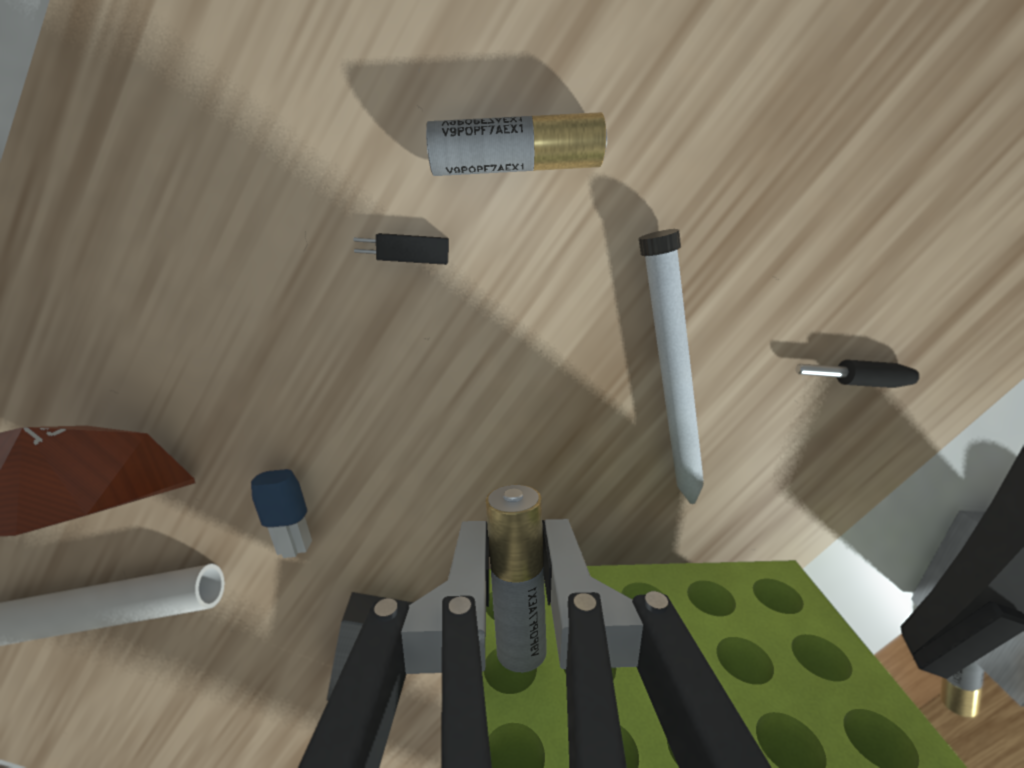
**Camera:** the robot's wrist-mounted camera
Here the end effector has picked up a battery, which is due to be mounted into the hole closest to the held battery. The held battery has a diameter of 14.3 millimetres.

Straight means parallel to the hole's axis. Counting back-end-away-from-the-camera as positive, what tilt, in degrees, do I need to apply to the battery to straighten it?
-5 degrees

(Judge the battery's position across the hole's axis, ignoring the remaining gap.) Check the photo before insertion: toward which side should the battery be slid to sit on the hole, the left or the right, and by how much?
The left, 3.3 mm

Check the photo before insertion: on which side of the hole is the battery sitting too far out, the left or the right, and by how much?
The right, 3.3 mm

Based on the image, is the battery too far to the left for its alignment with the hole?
No

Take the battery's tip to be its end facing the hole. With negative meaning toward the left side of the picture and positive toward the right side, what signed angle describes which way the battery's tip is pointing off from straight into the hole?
+3°

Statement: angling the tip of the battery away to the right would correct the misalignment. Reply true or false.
false
